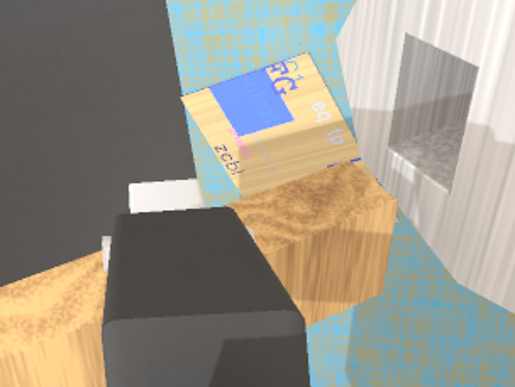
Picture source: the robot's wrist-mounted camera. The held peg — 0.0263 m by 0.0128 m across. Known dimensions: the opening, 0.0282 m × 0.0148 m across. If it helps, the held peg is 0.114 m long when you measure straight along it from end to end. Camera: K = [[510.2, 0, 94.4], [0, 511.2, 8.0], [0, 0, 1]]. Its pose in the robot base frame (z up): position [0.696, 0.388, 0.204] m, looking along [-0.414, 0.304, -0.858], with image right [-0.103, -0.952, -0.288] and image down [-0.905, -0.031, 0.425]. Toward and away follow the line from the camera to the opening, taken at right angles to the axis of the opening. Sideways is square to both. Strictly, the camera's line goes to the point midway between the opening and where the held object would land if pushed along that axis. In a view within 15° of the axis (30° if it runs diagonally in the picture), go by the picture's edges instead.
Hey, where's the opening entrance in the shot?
(425, 112)

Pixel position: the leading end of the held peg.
(365, 226)

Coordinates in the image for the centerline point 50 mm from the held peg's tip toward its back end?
(153, 312)

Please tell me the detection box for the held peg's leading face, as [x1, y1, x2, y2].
[338, 159, 398, 292]

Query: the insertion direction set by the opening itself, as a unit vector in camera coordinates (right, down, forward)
[0.94, -0.23, 0.24]

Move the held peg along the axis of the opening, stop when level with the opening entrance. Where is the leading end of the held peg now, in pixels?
(401, 211)

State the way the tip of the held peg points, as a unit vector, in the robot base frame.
[0.01, -0.82, -0.58]

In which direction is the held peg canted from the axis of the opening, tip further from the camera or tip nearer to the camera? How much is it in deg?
0°

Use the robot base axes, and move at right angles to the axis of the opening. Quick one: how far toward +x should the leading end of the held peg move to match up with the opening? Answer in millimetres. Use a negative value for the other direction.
+27.4

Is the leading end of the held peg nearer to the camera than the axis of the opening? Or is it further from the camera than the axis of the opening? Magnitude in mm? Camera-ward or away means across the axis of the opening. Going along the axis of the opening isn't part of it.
Further, 22.7 mm

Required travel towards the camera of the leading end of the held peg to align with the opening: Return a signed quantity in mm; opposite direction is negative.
+22.7

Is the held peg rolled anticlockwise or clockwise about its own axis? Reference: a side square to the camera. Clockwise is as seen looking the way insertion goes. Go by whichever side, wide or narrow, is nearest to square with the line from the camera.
Anticlockwise

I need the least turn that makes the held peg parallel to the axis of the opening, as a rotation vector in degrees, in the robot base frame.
[0, 0, 0]

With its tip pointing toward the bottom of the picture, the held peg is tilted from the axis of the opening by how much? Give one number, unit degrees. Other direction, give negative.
0

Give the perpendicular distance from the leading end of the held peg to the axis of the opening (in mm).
27.5 mm
